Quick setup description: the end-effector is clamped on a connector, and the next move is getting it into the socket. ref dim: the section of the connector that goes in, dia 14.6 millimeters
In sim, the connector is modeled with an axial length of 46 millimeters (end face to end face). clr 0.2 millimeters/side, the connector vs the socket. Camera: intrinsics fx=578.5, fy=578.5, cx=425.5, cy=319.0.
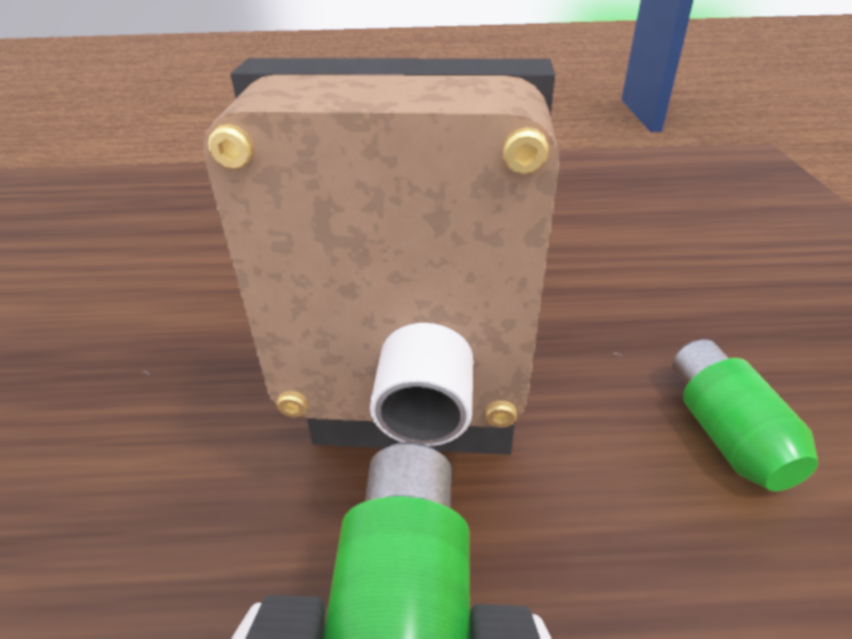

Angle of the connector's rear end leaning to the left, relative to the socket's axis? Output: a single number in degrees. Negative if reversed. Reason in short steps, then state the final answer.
Tip at [411, 458]
20 mm back along its center line: [402, 567]
If it were straight, that would be at [398, 563]
The difference has a component of 4.3 px to the right
At about 6.43 px/mm, that's 4.3 / 6.43 = 0.7 mm
Its rear end leans asin(0.7 / 20) = 2° that way, so its tip points to the left
So: -2

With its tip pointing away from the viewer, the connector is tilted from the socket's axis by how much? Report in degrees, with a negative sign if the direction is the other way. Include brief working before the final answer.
If it were straight, the connector would be seen about 53° from end-on
It's seen about 55° from end-on
Its rear end leans 55 - 53 = 2° away from the viewer, so its tip points toward the viewer
So: -2

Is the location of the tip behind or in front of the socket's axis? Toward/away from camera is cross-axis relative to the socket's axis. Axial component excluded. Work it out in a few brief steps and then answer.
Tip at [411, 458], socket at [420, 414]
Gap along the axis ≈ 6.3 mm
Pushed straight in, it lands at [414, 431]
Its miss has a component of 17.9 px away from the viewer
Scale that way ≈ 3.52 px/mm
Offset = 17.9 / 3.52 = 5.1 mm
So: behind

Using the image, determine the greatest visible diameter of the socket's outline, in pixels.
81 px

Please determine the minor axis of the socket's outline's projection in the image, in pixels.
54 px

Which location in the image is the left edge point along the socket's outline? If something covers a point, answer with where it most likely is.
[380, 409]

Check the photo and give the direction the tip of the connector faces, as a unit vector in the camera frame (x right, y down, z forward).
[0.05, -0.67, 0.74]

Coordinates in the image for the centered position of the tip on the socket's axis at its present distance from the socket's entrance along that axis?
[417, 441]
